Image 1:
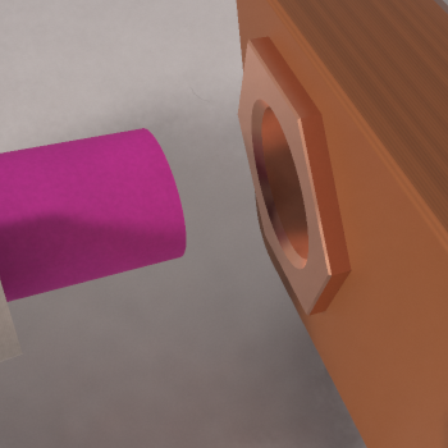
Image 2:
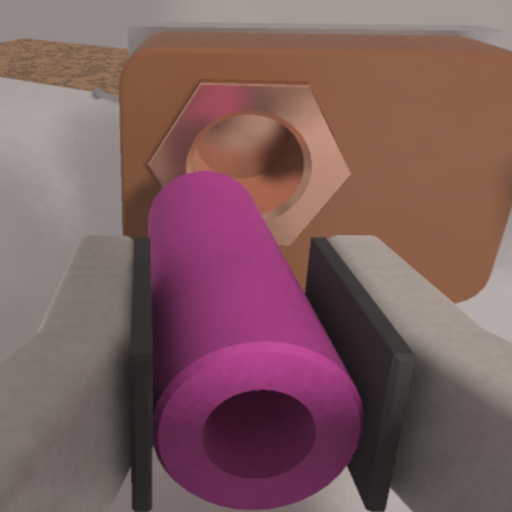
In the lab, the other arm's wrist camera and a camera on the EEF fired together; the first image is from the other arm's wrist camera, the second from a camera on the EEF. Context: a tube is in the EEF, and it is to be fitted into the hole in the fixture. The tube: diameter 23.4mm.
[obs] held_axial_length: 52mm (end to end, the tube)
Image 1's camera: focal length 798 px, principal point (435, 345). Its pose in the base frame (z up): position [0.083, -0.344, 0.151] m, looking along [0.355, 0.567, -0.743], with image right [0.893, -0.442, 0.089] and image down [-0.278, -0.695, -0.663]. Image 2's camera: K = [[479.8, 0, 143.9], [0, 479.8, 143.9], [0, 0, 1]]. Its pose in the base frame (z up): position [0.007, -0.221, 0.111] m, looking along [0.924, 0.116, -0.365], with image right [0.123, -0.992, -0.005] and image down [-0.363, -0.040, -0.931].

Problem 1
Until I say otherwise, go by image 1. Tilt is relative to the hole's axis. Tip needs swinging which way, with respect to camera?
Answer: Toward the camera.
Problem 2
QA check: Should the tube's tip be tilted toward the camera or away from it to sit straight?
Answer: The tip should be tilted 8° toward the camera.
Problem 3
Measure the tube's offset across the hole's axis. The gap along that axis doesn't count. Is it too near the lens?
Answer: No
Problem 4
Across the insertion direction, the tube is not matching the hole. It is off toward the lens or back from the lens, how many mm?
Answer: Back from the lens, 11.1 mm.
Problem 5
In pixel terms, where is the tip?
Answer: (161, 194)
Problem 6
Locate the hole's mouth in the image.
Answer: (278, 186)
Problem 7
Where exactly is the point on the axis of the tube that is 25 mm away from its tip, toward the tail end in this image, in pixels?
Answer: (11, 226)
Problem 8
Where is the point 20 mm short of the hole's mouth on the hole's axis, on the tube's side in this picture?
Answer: (164, 211)
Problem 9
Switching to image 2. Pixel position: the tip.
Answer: (202, 222)
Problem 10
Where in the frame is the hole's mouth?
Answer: (247, 169)
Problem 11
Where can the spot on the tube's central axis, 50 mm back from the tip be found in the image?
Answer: (253, 416)
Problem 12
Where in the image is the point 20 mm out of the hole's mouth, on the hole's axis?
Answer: (255, 209)
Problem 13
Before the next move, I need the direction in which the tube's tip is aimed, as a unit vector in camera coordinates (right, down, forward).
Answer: [0.00, -0.29, 0.96]
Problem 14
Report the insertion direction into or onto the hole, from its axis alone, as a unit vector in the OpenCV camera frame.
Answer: [0.12, -0.36, 0.92]
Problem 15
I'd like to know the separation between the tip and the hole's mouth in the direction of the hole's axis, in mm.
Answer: 18.7 mm
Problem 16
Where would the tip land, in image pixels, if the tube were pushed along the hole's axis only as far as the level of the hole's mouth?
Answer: (203, 184)
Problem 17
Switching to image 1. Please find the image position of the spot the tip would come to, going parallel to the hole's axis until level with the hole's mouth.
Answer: (261, 173)
